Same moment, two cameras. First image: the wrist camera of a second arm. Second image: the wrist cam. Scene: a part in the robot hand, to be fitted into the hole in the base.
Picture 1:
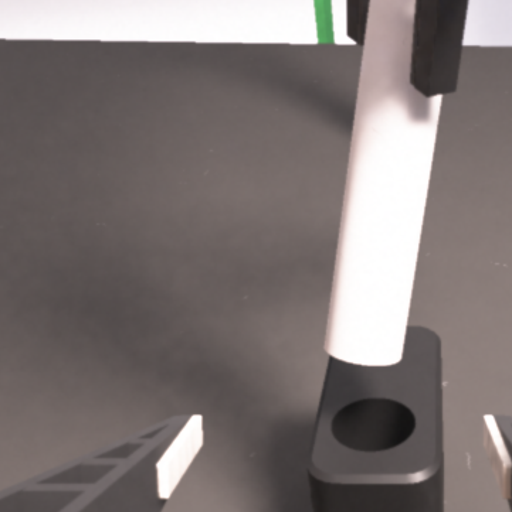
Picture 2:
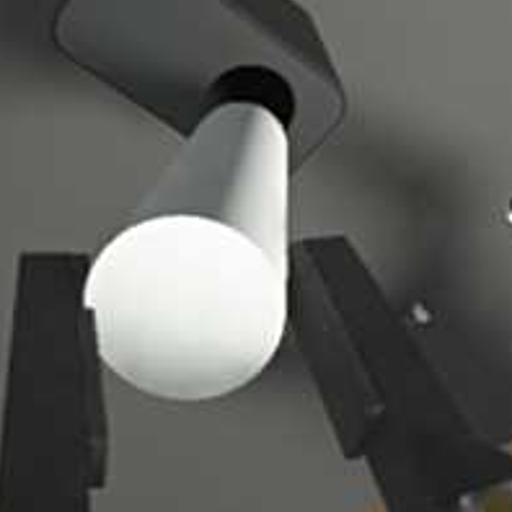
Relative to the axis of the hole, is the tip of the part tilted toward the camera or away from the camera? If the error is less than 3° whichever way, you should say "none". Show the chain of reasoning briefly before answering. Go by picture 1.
If it were straight, the part would be seen about 57° from end-on
It's seen about 73° from end-on
Its tail end leans 73 - 57 = 16° away from the camera, so its tip points toward the camera
=> toward

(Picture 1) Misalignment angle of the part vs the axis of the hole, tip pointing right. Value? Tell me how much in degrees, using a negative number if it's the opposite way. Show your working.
Tip at (362, 351)
50 mm back along its center line: (385, 195)
If it were straight, that would be at (350, 205)
The difference has a component of 35.7 px right
At about 3.4 px/mm, that's 35.7 / 3.4 = 10.5 mm
Its tail end leans asin(10.5 / 50) = 12° that way, so its tip points left
=> -12

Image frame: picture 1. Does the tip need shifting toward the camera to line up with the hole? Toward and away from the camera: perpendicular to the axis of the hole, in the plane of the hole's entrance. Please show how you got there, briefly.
Picture 1: tip at (362, 351), hole at (373, 423)
Picture 2: tip at (239, 149), hole at (249, 108)
Let g be the gap along the axis, d the offset away from picture 1's camera, and s the offset to the right in picture 1
s ≈ -1.6 mm
In picture 1 it looks 22.6 mm out along the axis: 0.78 g + 0.62 d = 22.6
In picture 2 it looks 10.3 mm out along the axis: 0.44 g - 0.57 d - 0.69 s = 10.3
Solving: g = 25.9 mm, d = 3.9 mm
=> yes

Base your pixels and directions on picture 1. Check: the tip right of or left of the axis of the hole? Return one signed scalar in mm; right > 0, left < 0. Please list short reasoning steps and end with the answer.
Tip at (362, 351), hole at (373, 423)
Gap along the axis ≈ 25.8 mm
Pushed straight in, it lands at (367, 416)
Its miss has a component of 4.9 px left
Scale that way ≈ 3.03 px/mm
Offset = 4.9 / 3.03 = 1.6 mm
=> -1.6
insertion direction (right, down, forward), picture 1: [0.05, 0.87, 0.48]
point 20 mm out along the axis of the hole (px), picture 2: (254, 140)
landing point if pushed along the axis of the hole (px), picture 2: (234, 106)
